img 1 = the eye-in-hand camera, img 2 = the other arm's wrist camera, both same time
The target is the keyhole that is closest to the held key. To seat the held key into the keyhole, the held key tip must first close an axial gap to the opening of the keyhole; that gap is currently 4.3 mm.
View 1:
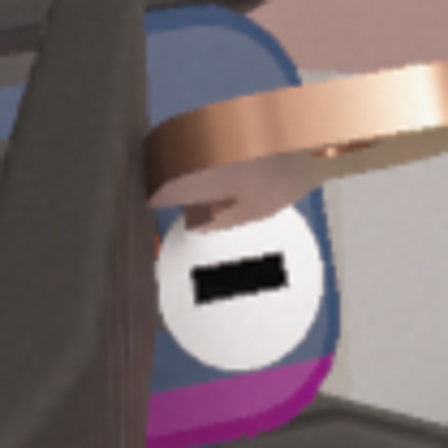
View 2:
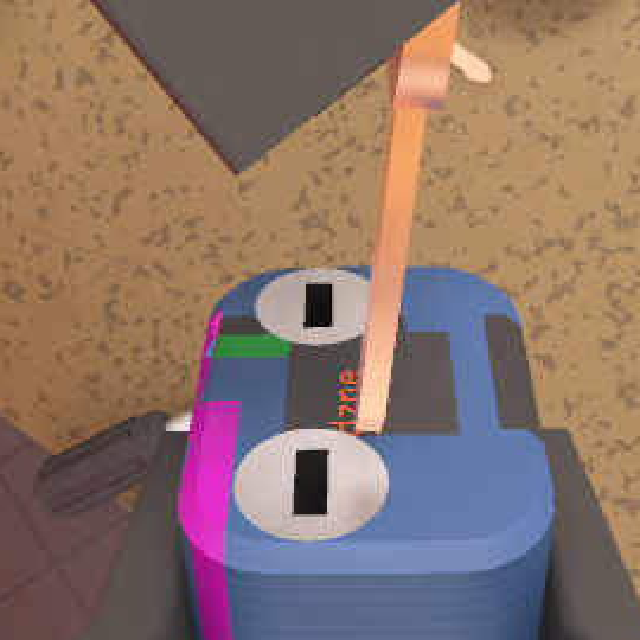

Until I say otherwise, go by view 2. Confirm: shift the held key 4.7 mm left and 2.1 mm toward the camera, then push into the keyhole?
No. Tilt the held key's tail end 7 deg left and 7 deg toward the camera, pivoting on its leading end. Then make that move, and push it straight in.
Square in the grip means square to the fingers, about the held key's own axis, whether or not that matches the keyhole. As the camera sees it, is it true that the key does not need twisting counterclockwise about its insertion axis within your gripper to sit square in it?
Yes
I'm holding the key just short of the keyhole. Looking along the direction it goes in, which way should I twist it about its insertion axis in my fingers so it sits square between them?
Clockwise
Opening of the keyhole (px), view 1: (239, 277)
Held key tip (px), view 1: (216, 217)
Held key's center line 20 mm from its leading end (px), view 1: (262, 180)
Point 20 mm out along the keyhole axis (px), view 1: (327, 279)
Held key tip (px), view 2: (367, 423)
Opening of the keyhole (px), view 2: (311, 482)
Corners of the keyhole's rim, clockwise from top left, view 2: (296, 450), (329, 450), (327, 516), (292, 516)
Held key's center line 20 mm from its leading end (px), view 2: (395, 203)
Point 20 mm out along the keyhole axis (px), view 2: (302, 284)
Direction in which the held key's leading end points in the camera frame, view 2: [-0.10, 0.89, 0.45]
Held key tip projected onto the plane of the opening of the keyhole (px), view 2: (367, 462)
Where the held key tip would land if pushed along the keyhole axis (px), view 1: (200, 218)
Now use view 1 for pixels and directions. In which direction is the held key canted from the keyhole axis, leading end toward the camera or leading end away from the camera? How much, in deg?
Away, 8 deg
